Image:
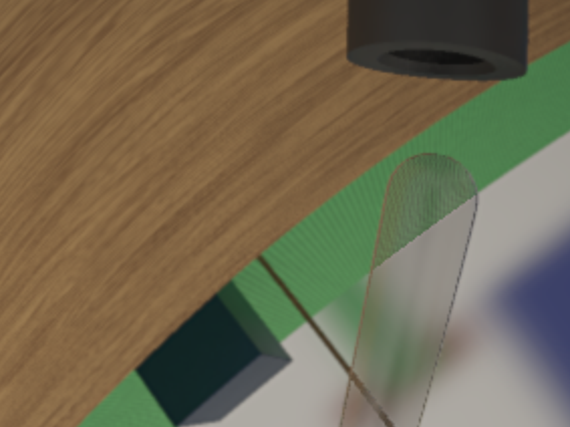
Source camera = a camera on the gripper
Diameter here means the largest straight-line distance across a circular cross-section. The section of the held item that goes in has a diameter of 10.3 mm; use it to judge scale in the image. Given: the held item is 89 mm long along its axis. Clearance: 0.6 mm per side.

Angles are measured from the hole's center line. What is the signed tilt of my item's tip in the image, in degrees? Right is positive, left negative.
8.0°

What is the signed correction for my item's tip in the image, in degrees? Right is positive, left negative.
-8.0°

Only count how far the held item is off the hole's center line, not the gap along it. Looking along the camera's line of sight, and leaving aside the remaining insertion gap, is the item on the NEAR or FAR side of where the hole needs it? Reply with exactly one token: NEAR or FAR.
NEAR

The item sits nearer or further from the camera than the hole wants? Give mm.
Nearer, 5.0 mm.

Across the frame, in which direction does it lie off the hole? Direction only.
right

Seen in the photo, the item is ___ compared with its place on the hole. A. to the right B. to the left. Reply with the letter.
A
